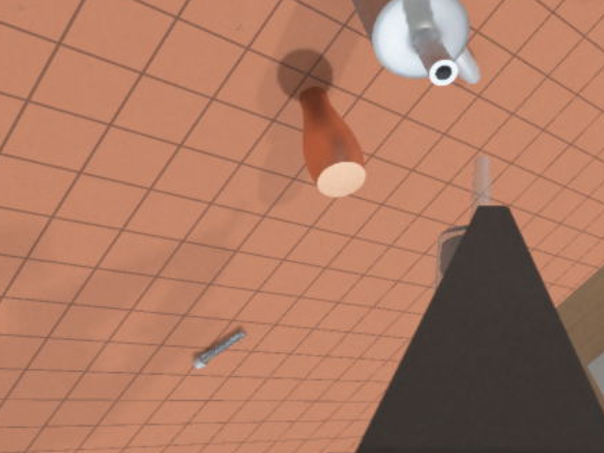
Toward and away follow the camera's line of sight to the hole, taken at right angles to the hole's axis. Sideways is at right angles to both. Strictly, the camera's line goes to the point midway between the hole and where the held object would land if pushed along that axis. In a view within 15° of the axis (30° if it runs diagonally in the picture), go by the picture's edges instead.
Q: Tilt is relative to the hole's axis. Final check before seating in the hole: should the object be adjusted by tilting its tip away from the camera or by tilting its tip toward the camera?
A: It should be adjusted by tilting its tip 11° away from the camera.
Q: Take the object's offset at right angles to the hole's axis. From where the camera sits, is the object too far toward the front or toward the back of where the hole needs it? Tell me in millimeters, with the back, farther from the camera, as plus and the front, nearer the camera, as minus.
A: +1.8 mm
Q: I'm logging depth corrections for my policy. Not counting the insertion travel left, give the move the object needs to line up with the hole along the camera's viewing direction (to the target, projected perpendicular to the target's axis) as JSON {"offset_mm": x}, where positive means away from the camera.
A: {"offset_mm": -1.8}
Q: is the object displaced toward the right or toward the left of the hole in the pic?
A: toward the left
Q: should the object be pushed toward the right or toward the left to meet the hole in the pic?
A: toward the right
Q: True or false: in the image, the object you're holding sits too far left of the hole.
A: True
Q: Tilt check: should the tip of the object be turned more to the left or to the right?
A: left
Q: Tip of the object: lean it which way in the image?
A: Left
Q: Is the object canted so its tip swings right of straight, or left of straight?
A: Right
